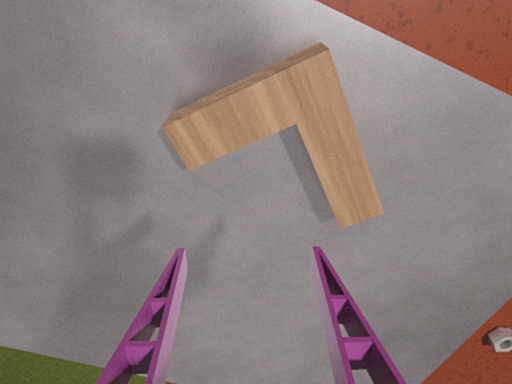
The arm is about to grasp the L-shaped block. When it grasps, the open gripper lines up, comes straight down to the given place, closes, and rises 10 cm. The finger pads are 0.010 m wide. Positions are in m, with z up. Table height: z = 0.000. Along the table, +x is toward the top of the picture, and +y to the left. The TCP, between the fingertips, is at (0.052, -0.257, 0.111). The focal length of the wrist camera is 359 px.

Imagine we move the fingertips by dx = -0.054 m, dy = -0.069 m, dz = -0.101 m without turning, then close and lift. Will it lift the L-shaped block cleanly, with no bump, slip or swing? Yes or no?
No

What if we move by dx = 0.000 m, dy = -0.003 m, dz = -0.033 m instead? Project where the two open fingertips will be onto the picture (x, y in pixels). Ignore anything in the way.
(203, 209) and (305, 208)

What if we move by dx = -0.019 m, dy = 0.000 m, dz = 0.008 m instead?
(188, 313) and (310, 311)

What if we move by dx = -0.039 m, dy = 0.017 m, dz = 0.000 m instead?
(153, 332) and (262, 330)

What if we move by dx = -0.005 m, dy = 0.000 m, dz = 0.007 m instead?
(184, 284) and (313, 282)

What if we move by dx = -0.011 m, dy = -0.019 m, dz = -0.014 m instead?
(241, 255) and (350, 254)

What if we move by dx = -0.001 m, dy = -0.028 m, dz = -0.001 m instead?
(263, 258) and (385, 256)

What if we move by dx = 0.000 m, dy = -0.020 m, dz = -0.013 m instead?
(242, 235) and (356, 234)

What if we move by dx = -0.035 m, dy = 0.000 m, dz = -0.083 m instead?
(211, 213) and (285, 212)
